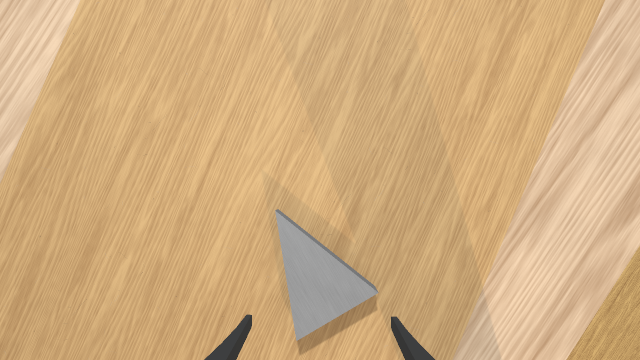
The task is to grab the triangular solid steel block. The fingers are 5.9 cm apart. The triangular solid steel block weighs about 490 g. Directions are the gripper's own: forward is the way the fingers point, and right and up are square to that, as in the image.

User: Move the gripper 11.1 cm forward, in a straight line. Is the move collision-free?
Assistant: Yes.
